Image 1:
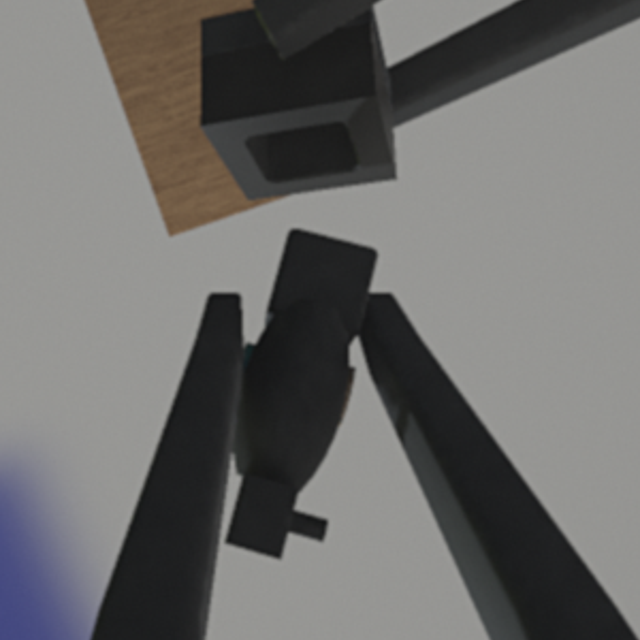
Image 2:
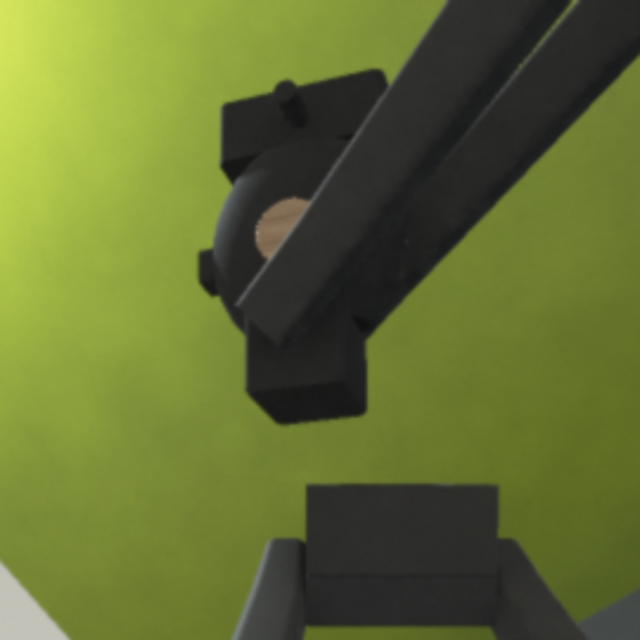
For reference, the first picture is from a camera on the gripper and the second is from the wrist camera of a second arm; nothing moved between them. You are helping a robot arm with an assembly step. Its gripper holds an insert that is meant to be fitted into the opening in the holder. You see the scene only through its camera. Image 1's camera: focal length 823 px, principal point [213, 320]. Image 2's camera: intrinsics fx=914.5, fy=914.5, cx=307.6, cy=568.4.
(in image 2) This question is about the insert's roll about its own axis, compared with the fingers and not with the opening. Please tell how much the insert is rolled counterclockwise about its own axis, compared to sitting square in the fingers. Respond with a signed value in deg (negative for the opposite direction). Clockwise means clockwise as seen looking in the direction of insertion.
1
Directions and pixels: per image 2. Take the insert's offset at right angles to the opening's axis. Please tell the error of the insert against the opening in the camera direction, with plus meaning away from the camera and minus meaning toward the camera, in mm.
-2.1 mm
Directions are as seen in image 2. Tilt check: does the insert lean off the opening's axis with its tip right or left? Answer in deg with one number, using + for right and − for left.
1
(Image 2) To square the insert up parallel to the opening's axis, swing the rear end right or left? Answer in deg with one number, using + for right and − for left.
1
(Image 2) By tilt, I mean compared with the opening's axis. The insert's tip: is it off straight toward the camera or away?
Toward, by 17°.
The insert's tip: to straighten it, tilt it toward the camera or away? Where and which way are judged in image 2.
Away, by 17°.
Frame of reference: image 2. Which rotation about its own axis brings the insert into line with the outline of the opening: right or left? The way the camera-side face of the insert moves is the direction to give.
right
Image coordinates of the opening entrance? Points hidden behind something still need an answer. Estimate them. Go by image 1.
[304, 154]
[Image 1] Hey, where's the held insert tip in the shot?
[329, 251]
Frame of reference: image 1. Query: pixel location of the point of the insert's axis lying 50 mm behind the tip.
[266, 488]
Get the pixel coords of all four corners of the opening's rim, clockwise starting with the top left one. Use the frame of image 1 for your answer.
[244, 138], [344, 121], [360, 169], [270, 183]
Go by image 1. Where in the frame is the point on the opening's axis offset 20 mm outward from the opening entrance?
[308, 249]
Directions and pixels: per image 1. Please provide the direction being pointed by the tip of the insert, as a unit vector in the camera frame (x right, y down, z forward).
[0.27, -0.94, 0.21]
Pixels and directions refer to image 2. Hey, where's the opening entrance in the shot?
[393, 483]
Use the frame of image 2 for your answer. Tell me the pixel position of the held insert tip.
[308, 404]
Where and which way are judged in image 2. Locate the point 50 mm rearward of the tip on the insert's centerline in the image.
[306, 157]
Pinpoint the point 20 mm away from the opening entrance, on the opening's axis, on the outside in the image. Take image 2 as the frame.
[394, 373]
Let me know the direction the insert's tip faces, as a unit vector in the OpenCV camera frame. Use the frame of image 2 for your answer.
[0.01, 0.98, -0.19]
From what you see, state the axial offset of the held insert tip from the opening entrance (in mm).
14.2 mm
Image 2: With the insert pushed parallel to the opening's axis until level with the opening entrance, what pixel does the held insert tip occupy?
[308, 484]
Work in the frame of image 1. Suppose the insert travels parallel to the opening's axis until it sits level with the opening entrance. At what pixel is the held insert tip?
[327, 188]
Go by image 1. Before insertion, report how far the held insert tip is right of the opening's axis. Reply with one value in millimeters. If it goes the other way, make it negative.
4.2
